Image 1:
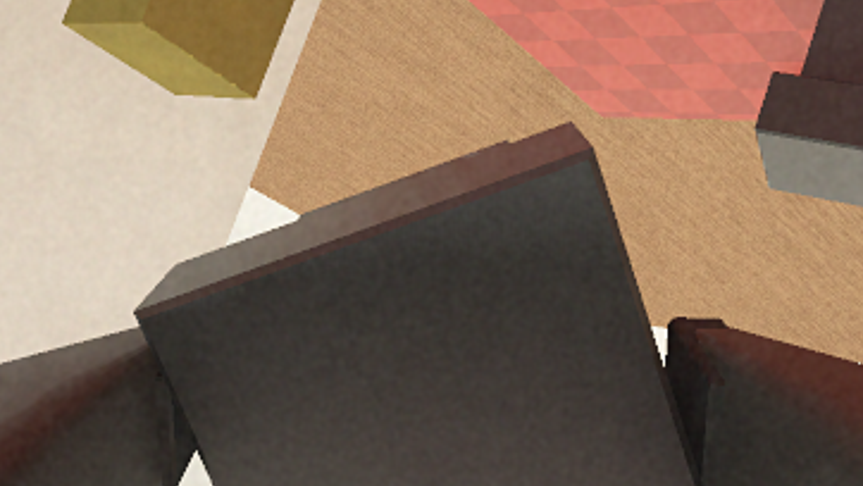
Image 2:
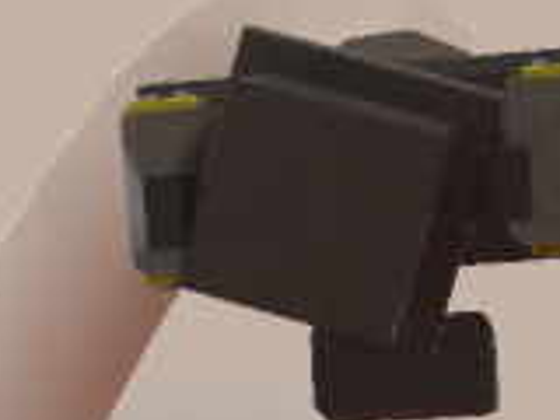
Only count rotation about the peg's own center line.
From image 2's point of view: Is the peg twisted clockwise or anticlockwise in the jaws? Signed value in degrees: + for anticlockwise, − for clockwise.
-20
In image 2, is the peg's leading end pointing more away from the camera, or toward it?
toward
